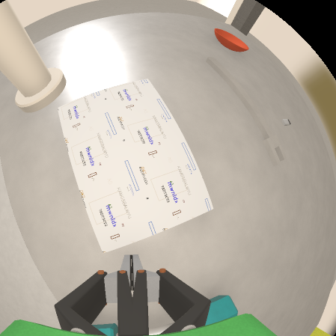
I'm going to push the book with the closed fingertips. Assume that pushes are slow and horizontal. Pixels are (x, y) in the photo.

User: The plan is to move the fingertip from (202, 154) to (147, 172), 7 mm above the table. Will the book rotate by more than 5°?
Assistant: Yes.

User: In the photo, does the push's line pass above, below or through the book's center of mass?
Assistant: Below it

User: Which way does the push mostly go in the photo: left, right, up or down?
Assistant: left
